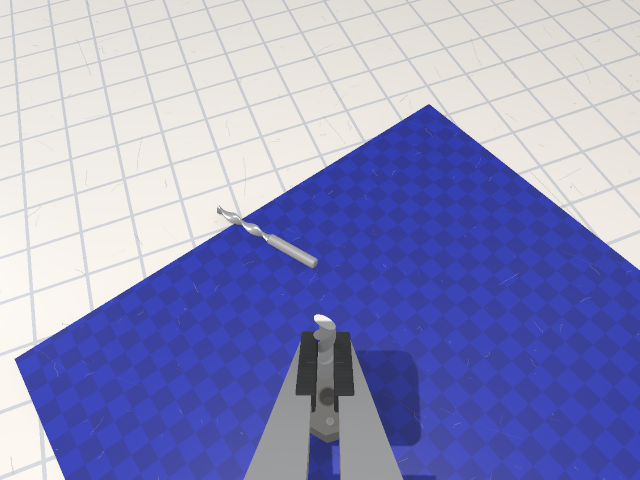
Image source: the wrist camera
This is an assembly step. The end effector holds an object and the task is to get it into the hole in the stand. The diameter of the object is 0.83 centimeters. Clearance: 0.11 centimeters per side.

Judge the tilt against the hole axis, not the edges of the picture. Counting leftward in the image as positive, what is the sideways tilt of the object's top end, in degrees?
-1.9°

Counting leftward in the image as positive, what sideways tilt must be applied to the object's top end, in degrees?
1.9°

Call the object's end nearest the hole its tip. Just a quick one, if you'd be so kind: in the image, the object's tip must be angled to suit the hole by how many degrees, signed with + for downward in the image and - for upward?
+6.2°

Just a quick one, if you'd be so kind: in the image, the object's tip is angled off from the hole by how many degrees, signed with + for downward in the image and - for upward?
-6.2°

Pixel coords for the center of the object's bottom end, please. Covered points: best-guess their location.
[324, 371]

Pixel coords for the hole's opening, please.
[327, 396]

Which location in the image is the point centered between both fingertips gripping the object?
[325, 339]

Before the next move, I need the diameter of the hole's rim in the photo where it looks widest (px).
18 px

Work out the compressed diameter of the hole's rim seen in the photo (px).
17 px

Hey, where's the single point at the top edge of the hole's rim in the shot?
[327, 387]

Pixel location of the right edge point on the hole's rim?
[336, 396]

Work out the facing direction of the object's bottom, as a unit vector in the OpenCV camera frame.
[0.01, 0.42, 0.91]

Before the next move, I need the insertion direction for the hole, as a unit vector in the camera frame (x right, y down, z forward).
[0.04, 0.51, 0.86]

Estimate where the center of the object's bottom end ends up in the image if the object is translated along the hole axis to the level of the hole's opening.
[327, 395]
